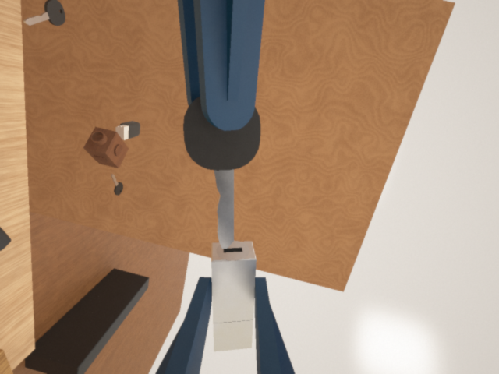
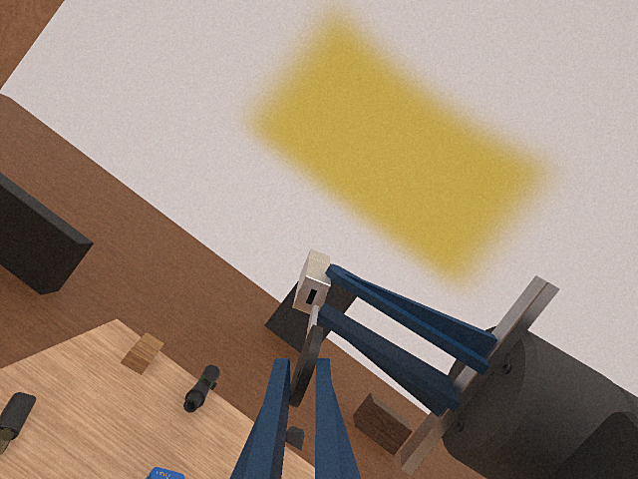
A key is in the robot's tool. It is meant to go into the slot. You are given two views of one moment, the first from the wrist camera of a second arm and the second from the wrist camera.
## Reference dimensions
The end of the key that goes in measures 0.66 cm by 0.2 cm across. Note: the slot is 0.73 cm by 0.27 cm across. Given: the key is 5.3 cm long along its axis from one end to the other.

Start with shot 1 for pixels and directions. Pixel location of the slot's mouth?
[232, 250]
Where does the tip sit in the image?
[224, 246]
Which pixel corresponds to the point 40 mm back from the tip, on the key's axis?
[222, 135]
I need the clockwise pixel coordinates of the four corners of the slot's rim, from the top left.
[223, 248], [242, 247], [242, 251], [223, 252]
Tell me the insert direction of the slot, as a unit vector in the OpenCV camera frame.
[-0.03, 0.92, 0.39]
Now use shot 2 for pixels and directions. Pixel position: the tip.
[314, 309]
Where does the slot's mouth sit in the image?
[311, 296]
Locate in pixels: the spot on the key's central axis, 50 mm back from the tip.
[302, 382]
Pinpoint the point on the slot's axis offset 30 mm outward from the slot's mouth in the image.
[307, 330]
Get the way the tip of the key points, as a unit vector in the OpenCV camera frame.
[0.06, -0.22, 0.97]
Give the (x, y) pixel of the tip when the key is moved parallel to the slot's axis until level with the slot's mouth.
[314, 305]
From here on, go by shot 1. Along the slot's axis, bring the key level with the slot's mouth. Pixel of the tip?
[224, 255]
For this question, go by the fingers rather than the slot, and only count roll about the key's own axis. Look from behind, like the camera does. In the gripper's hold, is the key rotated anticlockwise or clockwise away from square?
It's rotated clockwise by 20 degrees.
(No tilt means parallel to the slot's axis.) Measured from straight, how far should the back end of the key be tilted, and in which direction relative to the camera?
2°, toward the camera
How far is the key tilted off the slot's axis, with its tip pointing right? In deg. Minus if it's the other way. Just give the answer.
1
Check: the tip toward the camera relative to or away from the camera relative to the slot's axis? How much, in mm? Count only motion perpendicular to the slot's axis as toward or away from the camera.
Toward, 3.1 mm
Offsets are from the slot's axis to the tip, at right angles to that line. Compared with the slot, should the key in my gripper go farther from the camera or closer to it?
It should go farther from the camera.
